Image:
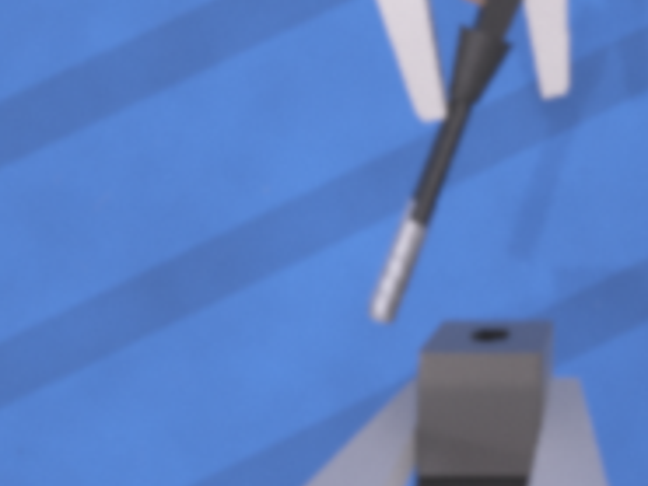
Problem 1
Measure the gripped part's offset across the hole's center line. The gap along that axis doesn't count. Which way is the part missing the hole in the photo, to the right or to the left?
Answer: It's missing it to the left.
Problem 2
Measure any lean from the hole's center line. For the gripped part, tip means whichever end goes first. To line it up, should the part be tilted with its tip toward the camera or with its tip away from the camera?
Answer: Tilt it 5.1° with its tip toward the camera.
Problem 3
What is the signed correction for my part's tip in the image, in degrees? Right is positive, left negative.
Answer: 19.4°
